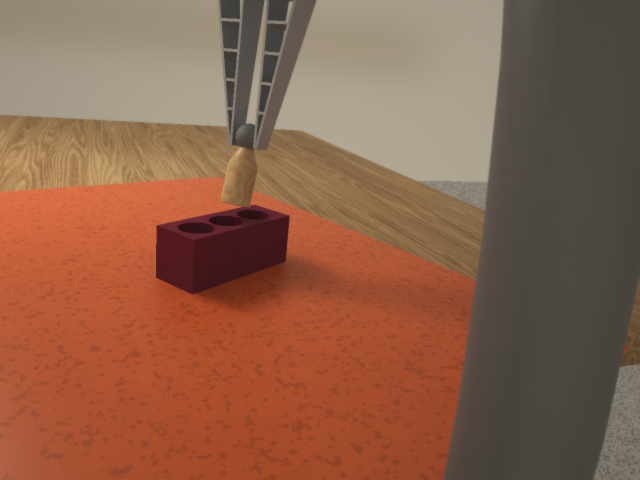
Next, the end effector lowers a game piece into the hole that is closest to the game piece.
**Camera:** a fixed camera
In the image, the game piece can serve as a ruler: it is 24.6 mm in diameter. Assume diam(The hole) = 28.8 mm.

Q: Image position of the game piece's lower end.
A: (234, 204)

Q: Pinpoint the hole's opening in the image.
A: (226, 220)

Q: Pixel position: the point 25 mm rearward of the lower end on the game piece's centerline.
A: (241, 174)

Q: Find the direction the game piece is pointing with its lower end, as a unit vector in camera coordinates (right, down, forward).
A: [-0.22, 0.97, 0.06]

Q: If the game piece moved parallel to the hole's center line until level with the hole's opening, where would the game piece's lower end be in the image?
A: (234, 218)

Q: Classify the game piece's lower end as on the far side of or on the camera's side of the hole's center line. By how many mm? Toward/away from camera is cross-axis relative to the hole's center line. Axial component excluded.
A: Unclear from this view: somewhere between 3.0 mm to the camera's side and 9.0 mm to the far side. I'd look again from closer, or from another side.

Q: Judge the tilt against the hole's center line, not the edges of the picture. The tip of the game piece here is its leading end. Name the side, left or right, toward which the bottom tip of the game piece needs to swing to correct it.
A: right

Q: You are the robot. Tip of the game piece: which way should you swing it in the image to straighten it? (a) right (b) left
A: a

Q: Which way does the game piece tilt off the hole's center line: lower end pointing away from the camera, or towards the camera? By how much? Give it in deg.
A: 13 deg towards

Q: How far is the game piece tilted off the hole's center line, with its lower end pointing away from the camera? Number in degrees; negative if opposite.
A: -13
